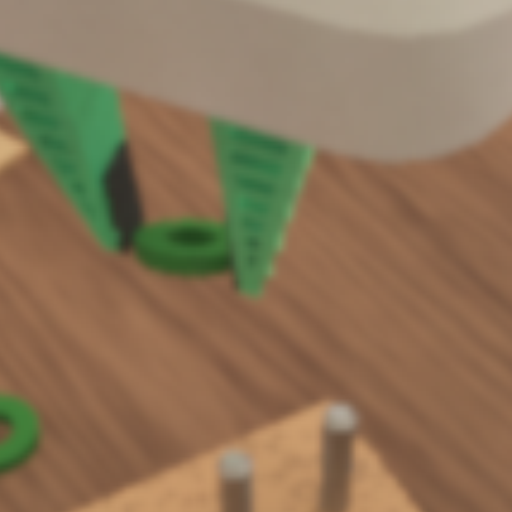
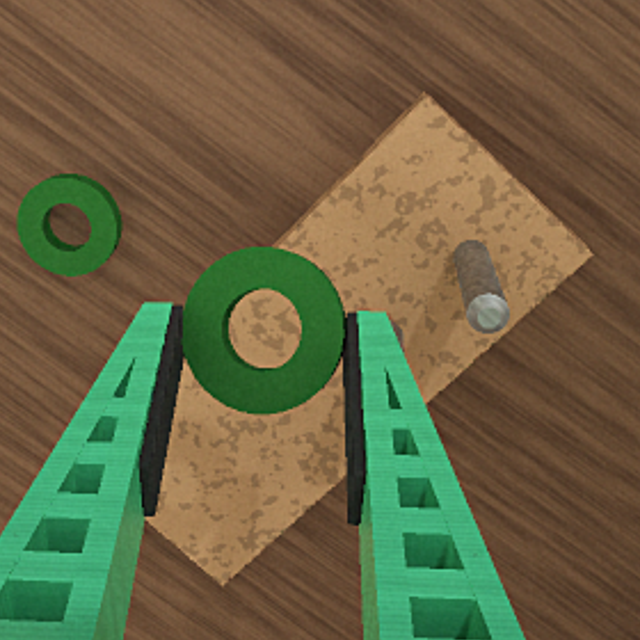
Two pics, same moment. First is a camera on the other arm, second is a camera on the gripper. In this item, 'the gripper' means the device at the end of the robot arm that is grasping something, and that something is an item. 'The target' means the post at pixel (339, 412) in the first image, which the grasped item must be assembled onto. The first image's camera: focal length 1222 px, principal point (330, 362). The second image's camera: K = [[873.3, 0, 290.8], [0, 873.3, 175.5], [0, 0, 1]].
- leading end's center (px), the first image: (191, 257)
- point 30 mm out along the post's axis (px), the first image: (345, 302)
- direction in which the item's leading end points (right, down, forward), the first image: [-0.06, 0.91, 0.42]
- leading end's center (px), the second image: (267, 328)
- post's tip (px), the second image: (489, 317)
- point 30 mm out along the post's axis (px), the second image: (516, 409)
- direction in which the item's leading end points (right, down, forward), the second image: [0.16, 0.14, 0.98]
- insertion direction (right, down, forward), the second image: [0.10, -0.24, 0.97]
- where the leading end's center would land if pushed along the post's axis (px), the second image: (287, 265)
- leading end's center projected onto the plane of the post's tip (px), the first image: (197, 349)
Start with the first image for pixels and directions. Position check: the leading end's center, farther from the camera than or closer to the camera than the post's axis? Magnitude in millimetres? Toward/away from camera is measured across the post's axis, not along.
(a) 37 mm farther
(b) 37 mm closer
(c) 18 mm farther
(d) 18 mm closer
c
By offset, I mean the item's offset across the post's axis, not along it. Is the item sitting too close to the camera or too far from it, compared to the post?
Too far
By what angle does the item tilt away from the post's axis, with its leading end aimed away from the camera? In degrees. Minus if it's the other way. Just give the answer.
-21.6
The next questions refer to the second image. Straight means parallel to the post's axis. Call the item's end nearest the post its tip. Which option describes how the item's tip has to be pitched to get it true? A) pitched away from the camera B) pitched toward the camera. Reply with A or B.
B
